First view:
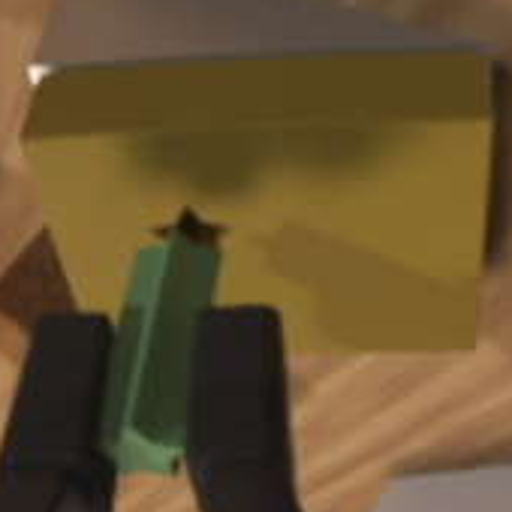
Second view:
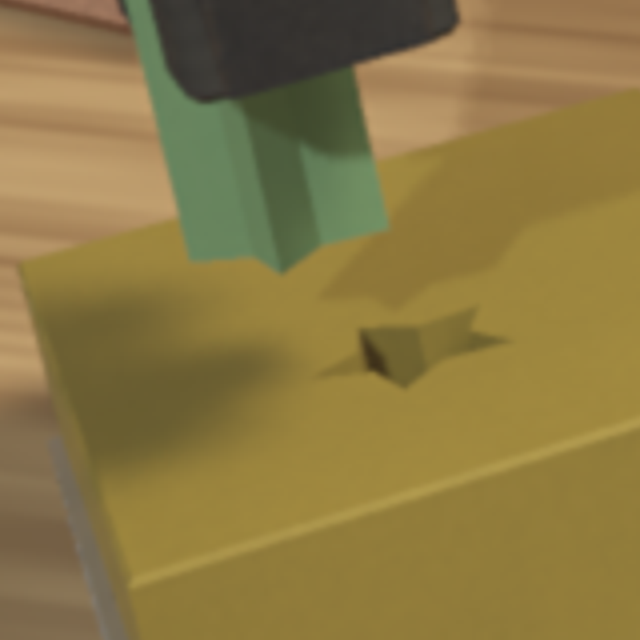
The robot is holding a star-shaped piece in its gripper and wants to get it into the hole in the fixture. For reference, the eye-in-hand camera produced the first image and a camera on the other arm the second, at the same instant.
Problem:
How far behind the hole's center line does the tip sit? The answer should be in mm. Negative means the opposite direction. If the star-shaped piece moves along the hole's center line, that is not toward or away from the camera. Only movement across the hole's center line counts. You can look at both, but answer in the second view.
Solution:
-0.6
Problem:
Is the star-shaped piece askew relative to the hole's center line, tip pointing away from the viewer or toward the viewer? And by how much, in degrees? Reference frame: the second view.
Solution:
4° away
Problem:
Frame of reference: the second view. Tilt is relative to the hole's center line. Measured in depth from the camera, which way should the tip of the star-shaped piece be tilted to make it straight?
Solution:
Toward the camera
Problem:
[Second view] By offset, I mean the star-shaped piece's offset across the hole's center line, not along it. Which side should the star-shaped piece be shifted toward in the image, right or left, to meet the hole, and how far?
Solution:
Right, 5.1 mm
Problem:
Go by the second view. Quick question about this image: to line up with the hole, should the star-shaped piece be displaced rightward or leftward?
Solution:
It should be displaced rightward.
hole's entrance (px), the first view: (192, 237)
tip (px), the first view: (181, 258)
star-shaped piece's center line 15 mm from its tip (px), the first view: (161, 352)
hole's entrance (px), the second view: (412, 347)
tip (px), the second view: (292, 233)
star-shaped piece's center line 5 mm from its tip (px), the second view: (274, 151)
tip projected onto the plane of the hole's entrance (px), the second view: (326, 372)
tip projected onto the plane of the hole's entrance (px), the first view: (188, 211)
